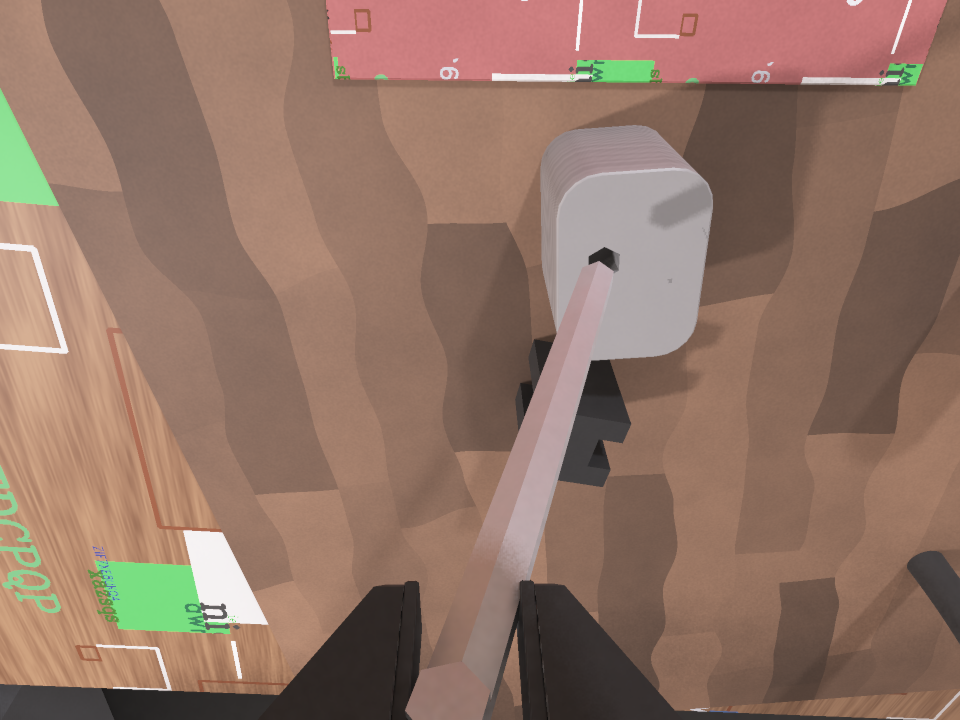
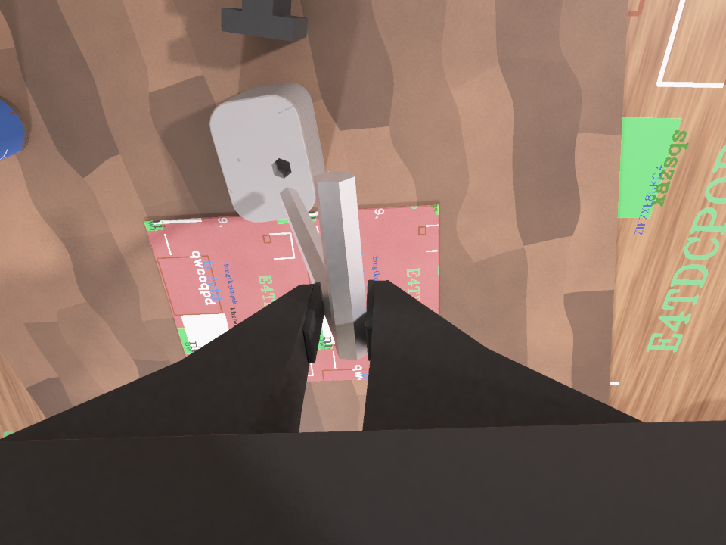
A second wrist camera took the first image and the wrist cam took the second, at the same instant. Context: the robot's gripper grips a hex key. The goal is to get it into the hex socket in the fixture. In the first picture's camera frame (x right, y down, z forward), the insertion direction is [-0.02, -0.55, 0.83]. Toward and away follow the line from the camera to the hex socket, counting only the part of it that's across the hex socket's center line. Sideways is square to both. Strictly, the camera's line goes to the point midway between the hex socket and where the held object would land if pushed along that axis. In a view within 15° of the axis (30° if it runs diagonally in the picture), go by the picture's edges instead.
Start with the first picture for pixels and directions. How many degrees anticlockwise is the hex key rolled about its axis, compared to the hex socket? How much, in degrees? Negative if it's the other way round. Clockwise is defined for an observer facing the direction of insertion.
-4
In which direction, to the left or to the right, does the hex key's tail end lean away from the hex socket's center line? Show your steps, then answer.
Tip at (597, 276)
50 mm back along its center line: (534, 465)
If it were straight, that would be at (675, 478)
The difference has a component of 124.1 px to the left
At about 9.08 px/mm, that's 124.1 / 9.08 = 13.7 mm
Its tail end leans asin(13.7 / 50) = 16° that way, so its tip points to the right
Final answer: left
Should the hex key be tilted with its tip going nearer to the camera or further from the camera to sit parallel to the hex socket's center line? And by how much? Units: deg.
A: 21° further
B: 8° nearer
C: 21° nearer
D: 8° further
B
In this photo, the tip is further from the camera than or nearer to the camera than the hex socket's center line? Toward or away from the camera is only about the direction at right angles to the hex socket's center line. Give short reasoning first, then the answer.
The first picture: tip at (597, 276), hex socket at (603, 263)
The second picture: tip at (288, 196), hex socket at (281, 168)
Let g be the gap along the axis, d the offset away from the first picture's camera, and s the offset to the right in the first picture
s ≈ -2.0 mm
In the first picture it looks 1.6 mm out along the axis: 0.46 g + 0.89 d + 0.01 s = 1.6
In the second picture it looks 5.9 mm out along the axis: 0.34 g - 0.38 d + 0.86 s = 5.9
Solving: g = 15.5 mm, d = -6.2 mm
Final answer: nearer
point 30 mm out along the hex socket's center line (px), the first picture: (637, 342)
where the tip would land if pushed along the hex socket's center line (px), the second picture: (296, 181)
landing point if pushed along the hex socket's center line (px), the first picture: (583, 241)
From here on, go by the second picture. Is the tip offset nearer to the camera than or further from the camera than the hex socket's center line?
further
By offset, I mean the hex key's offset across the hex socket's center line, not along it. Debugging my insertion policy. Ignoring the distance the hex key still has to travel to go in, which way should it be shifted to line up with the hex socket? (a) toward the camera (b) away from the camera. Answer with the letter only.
a
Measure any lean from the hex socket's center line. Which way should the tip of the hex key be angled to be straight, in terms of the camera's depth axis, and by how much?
Toward the camera, 11°
